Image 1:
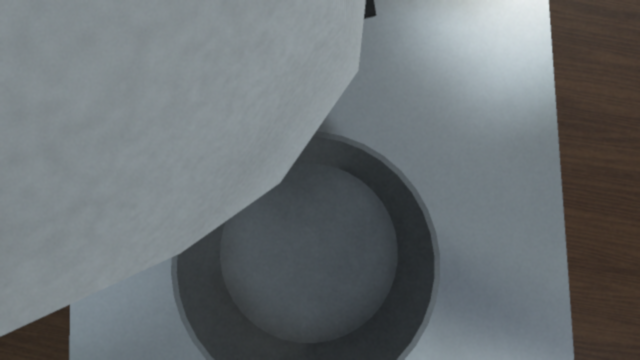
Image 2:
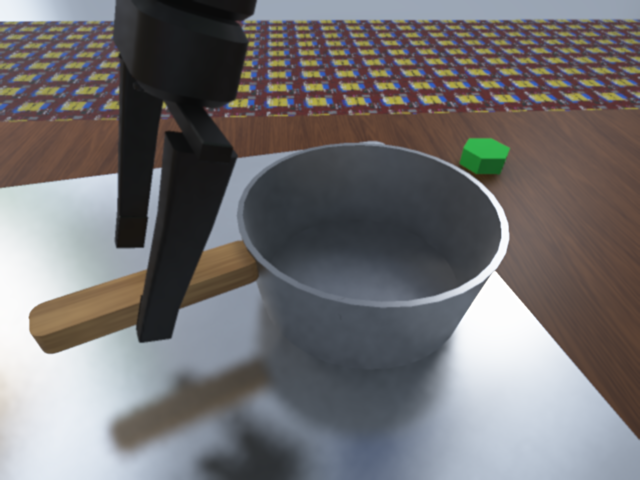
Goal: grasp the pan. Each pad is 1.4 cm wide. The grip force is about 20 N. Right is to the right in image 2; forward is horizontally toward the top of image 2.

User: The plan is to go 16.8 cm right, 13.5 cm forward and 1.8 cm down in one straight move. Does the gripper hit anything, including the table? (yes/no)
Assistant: yes
